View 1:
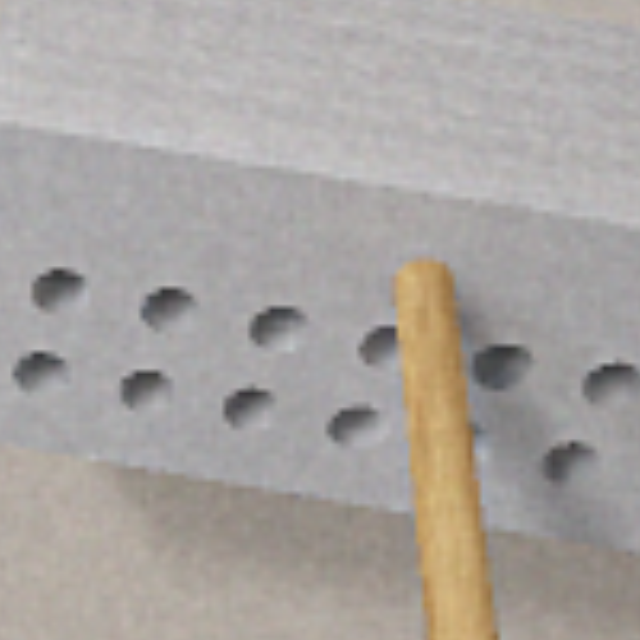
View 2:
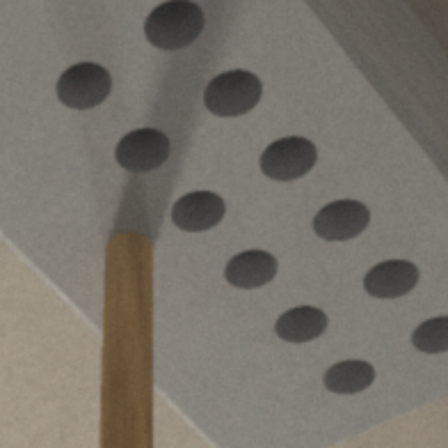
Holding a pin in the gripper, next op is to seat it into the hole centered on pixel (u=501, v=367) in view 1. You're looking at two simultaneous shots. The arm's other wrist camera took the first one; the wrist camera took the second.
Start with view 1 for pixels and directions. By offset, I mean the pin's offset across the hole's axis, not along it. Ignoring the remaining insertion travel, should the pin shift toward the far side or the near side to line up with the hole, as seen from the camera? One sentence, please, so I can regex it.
It should shift toward the far side.
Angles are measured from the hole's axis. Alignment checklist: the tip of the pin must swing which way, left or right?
right
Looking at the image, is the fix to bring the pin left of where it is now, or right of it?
The fix is to bring it right.
